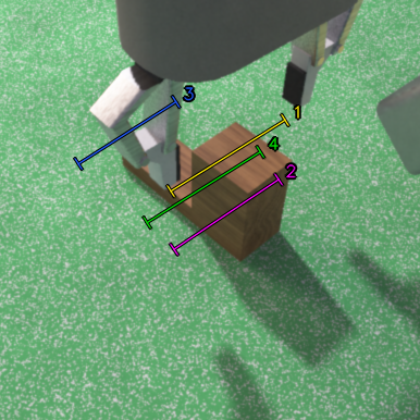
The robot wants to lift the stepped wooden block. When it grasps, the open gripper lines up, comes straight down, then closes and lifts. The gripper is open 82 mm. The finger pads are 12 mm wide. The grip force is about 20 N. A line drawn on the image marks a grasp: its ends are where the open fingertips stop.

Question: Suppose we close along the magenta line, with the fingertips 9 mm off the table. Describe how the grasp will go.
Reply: It's held firmly, and lifts cleanly.
